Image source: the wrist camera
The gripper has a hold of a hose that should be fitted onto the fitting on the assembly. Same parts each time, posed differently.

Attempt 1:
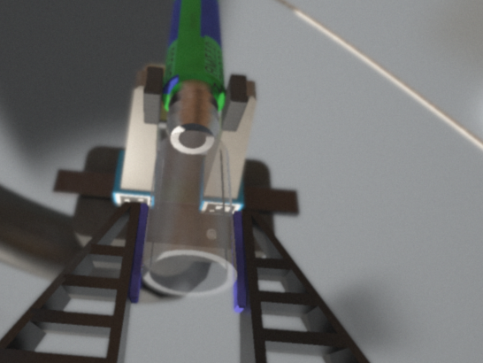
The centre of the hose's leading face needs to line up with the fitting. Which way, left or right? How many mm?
left, 0.1 mm

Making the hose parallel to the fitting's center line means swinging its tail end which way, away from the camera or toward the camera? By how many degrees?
0°

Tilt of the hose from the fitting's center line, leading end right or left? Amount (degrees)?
0°
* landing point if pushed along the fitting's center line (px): (192, 139)

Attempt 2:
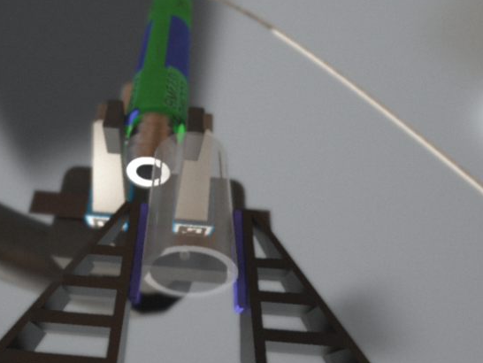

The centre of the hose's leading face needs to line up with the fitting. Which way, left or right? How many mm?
left, 10.9 mm

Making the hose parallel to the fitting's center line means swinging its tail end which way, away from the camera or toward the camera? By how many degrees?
away, 2°

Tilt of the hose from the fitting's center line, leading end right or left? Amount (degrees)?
0°
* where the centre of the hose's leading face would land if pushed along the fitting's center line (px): (190, 153)

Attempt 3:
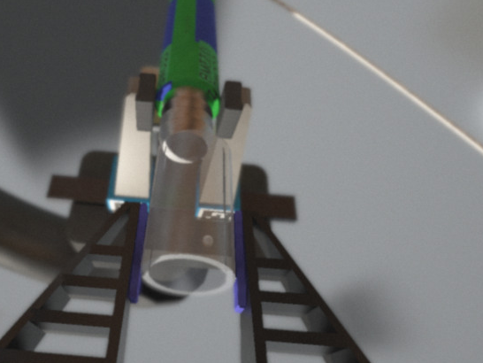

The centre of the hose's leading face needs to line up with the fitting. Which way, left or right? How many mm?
left, 2.4 mm

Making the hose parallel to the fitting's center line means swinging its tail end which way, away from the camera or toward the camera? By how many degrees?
toward, 3°

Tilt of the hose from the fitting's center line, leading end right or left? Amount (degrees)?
right, 2°
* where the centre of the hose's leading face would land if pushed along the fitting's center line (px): (194, 147)
